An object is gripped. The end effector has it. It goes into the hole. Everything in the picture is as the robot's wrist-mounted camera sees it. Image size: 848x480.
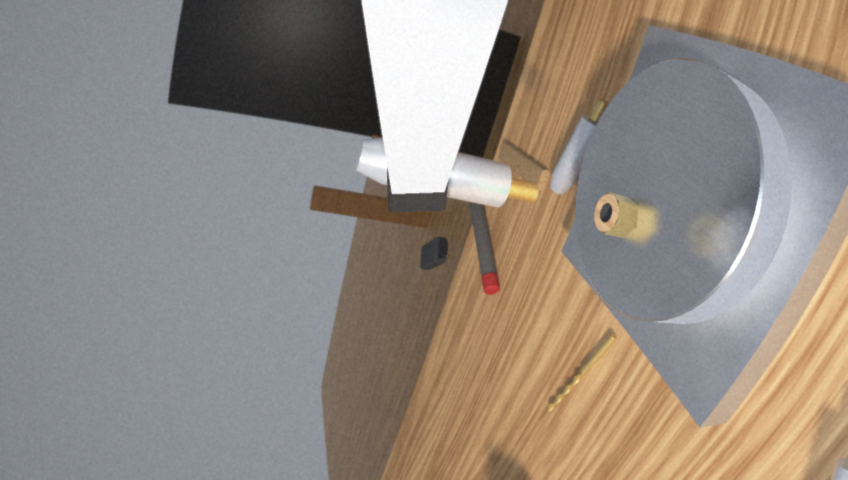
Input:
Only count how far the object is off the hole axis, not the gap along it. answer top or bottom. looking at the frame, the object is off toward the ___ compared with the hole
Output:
top
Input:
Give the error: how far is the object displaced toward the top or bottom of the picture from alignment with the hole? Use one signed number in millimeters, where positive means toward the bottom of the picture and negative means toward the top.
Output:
-1.0 mm
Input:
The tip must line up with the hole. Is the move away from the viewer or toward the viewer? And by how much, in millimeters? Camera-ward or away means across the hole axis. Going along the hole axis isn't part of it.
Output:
away, 1.0 mm
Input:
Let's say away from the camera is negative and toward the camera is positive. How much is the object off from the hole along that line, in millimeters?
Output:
+1.0 mm
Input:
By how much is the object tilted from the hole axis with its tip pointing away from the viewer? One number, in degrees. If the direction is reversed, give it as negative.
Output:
-2
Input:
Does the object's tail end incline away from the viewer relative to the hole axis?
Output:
yes
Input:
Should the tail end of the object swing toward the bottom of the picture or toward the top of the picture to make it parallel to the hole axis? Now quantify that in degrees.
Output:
down, 1°
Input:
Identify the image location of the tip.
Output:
(535, 193)
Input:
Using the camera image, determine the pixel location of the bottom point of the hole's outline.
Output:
(603, 222)
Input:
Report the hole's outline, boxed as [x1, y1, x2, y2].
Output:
[599, 202, 612, 222]
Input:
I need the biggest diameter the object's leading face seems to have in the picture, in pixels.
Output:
14 px
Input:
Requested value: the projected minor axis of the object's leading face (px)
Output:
6 px
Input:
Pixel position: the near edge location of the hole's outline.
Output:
(612, 214)
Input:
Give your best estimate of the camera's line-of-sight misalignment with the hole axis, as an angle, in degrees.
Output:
52°
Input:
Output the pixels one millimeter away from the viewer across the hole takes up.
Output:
2.0
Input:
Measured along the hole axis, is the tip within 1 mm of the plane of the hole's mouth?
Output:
no
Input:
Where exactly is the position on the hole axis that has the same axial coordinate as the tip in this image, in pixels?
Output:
(533, 196)
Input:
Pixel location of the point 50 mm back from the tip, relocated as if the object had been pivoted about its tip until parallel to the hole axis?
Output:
(360, 158)
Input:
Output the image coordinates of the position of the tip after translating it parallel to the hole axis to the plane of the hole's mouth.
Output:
(608, 210)
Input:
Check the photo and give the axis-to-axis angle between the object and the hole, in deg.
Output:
2°
